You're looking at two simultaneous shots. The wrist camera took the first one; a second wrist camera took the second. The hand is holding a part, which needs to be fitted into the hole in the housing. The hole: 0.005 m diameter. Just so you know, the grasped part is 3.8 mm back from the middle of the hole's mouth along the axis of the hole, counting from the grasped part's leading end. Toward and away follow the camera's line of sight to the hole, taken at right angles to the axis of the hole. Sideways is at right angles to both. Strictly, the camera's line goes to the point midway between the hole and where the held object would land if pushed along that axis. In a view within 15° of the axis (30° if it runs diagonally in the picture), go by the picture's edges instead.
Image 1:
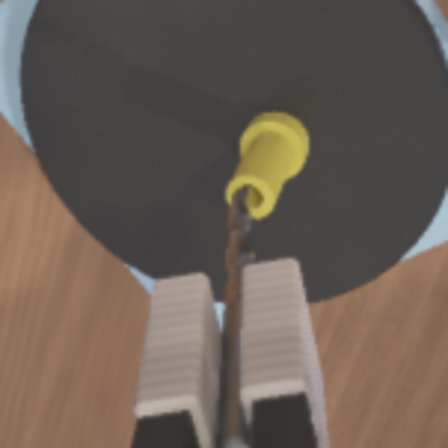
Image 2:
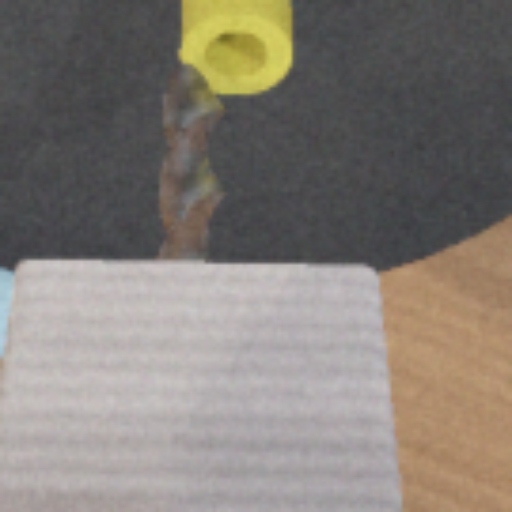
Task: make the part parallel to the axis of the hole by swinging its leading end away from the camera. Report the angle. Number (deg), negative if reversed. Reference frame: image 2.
-14
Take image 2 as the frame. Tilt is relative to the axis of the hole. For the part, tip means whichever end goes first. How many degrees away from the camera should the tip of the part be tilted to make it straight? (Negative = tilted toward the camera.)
-14°
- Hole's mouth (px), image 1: [250, 197]
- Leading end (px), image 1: [241, 192]
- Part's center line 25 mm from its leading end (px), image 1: [240, 270]
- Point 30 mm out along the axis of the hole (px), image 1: [203, 296]
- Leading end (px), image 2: [194, 85]
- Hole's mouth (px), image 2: [236, 54]
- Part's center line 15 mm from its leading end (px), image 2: [192, 184]
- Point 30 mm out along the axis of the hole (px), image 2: [236, 342]
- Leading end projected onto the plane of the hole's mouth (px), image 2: [195, 53]
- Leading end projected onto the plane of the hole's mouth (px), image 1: [247, 181]
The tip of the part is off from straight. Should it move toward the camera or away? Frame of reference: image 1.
toward
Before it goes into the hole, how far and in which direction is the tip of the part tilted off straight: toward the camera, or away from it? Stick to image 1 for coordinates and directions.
8° away from the camera
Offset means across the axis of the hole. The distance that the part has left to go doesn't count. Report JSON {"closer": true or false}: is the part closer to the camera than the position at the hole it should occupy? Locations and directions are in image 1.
{"closer": true}
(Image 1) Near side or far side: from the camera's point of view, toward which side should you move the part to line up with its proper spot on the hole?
Far side
